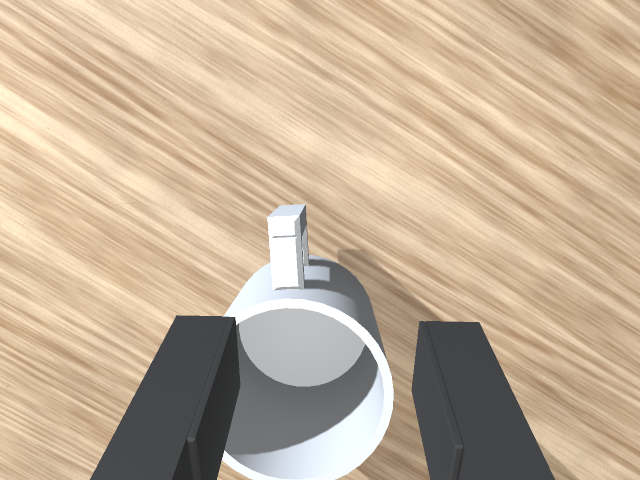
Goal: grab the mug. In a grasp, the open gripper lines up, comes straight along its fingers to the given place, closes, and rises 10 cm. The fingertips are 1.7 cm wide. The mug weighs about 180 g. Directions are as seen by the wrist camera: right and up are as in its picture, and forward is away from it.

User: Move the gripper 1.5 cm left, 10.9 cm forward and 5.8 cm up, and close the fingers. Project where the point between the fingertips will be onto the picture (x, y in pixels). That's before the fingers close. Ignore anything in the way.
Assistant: [287, 152]

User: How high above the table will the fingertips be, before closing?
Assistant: 3.8 cm

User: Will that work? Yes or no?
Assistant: No

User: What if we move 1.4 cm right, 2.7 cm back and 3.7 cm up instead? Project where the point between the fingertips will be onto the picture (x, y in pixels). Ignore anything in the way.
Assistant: [429, 132]

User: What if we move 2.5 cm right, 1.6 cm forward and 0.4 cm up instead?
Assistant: [435, 321]

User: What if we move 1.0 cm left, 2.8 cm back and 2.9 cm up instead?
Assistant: [255, 189]

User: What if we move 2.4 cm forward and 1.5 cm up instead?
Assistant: [324, 267]
